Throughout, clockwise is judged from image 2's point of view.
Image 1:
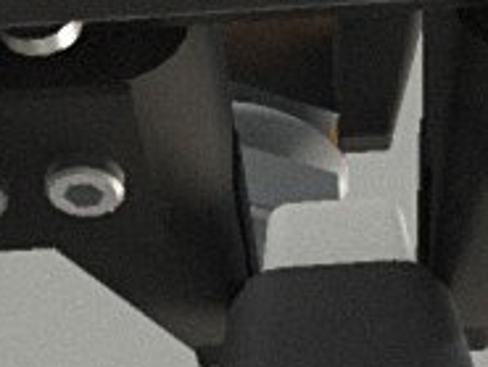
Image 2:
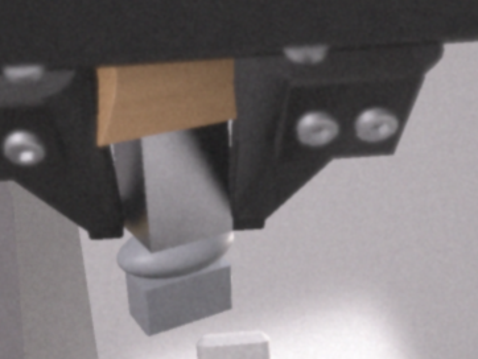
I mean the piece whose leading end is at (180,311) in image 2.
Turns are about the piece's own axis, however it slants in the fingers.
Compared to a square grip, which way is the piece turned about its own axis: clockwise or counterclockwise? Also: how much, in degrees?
Counterclockwise, 25°
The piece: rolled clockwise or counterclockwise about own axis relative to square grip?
Counterclockwise
